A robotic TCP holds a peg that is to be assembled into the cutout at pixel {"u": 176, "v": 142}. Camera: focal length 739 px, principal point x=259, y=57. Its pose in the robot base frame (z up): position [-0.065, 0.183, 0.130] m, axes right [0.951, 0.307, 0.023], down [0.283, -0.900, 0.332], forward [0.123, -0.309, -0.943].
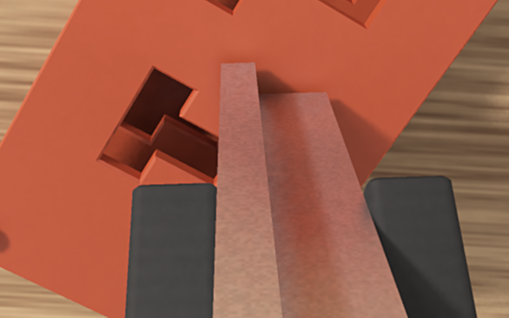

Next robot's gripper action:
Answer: Twist the peg 32 degrees clockwise, as seen from its tail end. Shift the peg 1.66 cm left and 0.77 cm away from the camera. Then guide it straight in.

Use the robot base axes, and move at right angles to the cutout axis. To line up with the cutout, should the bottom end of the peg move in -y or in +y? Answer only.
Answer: -y

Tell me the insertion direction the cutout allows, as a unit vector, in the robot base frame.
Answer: [0.00, 0.00, -1.00]

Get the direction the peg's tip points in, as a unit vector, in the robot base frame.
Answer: [-0.01, -0.03, -1.00]

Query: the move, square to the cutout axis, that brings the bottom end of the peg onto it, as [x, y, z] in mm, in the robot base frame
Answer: [-14.2, -11.6, 0.0]

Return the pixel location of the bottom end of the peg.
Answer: x=274, y=111

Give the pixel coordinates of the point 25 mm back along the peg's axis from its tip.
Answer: x=285, y=178

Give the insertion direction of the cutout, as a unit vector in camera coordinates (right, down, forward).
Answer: [-0.02, -0.33, 0.94]

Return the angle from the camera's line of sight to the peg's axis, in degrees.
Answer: 22

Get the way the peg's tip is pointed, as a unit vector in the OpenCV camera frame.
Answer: [-0.04, -0.30, 0.95]

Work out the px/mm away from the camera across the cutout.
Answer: 5.2

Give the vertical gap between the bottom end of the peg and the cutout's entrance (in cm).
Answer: 0.20

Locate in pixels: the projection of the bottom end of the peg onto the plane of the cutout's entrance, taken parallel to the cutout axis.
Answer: x=274, y=106

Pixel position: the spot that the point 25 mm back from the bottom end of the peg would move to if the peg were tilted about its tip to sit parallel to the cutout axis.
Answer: x=282, y=183
